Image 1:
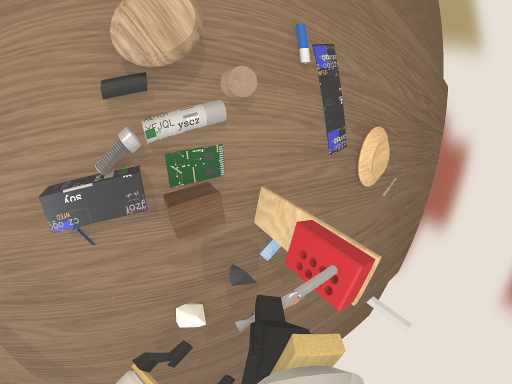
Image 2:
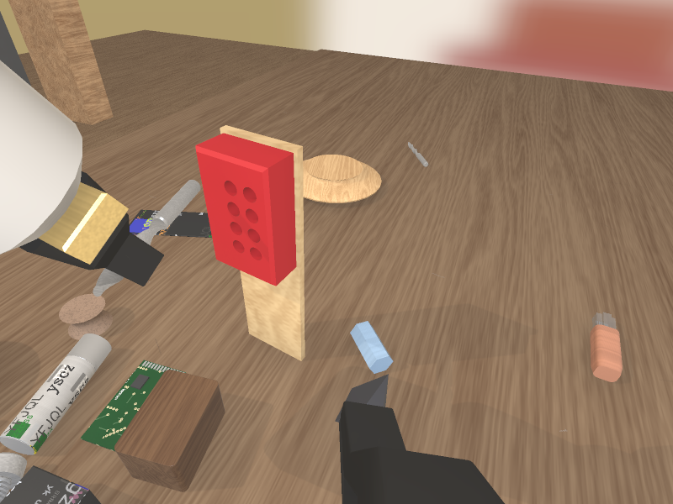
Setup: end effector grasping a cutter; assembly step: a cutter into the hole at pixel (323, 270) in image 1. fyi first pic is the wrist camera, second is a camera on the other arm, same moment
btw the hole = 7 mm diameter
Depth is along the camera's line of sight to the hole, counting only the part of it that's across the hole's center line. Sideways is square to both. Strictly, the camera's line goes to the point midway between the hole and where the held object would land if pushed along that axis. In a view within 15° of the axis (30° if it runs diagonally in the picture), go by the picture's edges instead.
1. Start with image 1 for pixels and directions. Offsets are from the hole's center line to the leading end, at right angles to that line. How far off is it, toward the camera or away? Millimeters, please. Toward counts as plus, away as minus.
+16.8 mm

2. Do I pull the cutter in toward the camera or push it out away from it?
Push it out away from the camera, 16.8 mm.

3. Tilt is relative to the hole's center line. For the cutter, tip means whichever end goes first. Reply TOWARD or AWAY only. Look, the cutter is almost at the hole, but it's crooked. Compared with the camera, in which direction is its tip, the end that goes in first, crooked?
TOWARD

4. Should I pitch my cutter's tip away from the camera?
Yes.

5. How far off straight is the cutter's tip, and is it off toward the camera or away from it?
17°, toward the camera

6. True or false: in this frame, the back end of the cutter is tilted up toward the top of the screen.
False

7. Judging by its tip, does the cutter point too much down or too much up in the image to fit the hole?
up

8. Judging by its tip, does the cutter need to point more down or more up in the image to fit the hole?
down
